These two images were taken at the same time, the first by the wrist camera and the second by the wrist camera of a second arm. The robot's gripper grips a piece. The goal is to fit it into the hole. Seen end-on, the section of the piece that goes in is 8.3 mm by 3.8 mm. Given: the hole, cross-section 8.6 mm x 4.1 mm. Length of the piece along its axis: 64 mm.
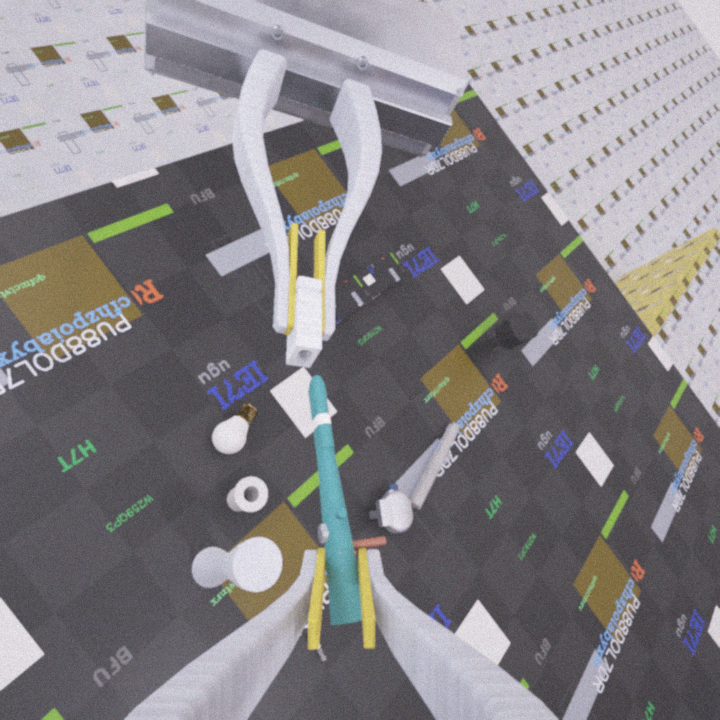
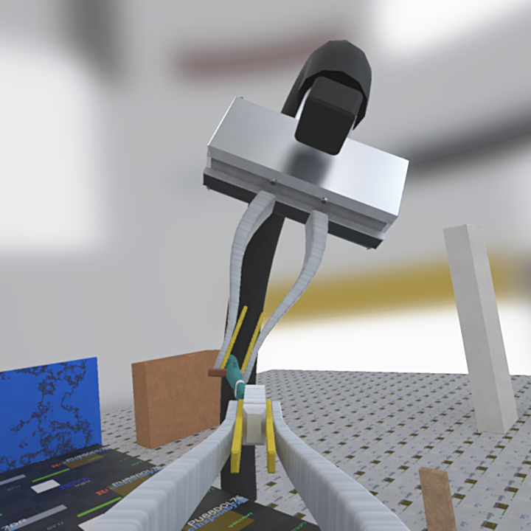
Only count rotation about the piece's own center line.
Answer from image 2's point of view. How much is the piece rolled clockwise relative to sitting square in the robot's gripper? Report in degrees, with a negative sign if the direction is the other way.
-17

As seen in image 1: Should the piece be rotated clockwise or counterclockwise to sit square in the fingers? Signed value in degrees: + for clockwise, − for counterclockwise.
-17
